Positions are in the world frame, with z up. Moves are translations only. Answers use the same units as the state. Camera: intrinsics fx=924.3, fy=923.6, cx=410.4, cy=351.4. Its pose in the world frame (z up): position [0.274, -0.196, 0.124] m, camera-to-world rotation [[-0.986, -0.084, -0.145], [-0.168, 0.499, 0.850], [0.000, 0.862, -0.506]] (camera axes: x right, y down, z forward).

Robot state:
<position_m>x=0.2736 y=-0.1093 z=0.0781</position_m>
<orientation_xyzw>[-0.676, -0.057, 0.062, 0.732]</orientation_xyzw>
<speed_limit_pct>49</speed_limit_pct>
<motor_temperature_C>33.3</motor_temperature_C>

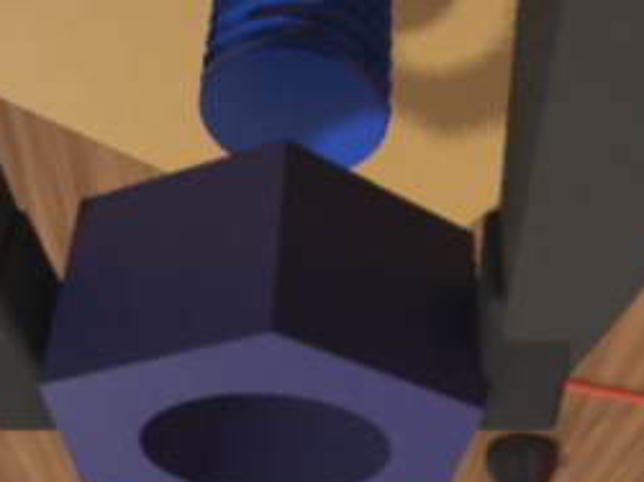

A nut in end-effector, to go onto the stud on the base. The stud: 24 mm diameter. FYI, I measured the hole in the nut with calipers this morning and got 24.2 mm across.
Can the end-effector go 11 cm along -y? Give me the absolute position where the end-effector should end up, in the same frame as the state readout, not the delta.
x=0.2736 y=-0.2193 z=0.0781

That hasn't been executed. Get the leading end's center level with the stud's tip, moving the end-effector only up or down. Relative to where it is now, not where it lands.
x=0.0000 y=0.0000 z=-0.0235
